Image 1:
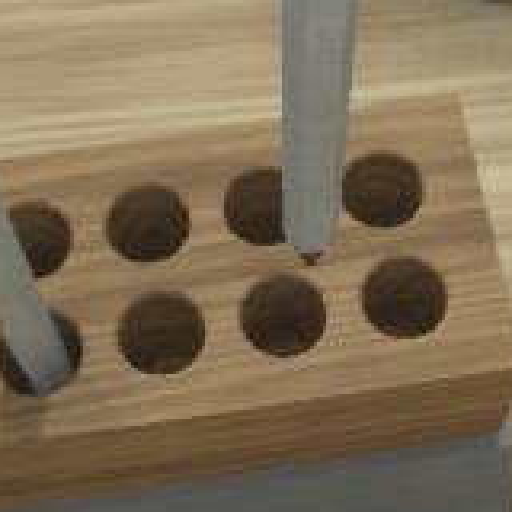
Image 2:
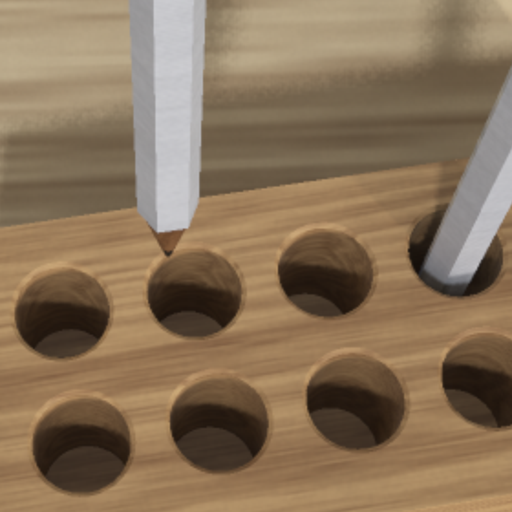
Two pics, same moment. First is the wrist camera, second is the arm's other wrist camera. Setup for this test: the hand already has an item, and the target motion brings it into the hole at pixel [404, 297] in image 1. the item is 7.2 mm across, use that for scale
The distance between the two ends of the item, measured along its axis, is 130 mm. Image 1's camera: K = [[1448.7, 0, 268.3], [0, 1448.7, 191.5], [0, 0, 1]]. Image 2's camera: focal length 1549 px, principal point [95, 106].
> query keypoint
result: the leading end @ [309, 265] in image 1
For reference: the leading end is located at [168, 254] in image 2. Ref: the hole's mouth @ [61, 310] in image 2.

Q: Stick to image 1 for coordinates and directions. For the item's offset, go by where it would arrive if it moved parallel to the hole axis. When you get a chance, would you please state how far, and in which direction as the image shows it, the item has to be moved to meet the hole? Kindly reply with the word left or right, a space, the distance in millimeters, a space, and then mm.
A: right 14 mm
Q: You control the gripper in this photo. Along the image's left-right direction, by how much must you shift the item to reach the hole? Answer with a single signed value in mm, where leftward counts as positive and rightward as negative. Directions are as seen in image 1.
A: -14 mm
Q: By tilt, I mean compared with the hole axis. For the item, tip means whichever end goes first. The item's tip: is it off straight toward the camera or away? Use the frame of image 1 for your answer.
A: Away, by 4°.
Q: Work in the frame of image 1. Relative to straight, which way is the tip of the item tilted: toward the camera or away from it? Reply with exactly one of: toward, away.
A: away
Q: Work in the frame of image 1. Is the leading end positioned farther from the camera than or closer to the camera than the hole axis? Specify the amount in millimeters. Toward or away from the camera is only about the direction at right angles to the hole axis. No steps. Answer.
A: closer, 3 mm
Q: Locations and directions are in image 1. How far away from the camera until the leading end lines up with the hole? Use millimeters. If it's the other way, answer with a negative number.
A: 3
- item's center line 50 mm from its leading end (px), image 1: [316, 95]
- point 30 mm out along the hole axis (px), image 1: [418, 204]
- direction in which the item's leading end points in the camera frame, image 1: [0.01, 0.40, 0.92]
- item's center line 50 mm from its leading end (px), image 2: [167, 31]
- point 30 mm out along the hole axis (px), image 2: [49, 223]
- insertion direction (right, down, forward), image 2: [0.03, 0.45, 0.89]
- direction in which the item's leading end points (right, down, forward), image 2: [0.04, 0.51, 0.86]
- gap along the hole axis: 15 mm
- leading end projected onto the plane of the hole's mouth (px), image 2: [166, 297]
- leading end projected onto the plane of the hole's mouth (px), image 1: [309, 309]
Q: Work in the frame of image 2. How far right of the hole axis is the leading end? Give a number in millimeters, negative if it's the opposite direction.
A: 14
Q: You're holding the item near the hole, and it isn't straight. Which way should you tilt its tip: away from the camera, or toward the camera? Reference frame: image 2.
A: away
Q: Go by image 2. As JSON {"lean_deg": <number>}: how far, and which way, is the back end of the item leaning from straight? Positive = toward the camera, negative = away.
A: {"lean_deg": -4}
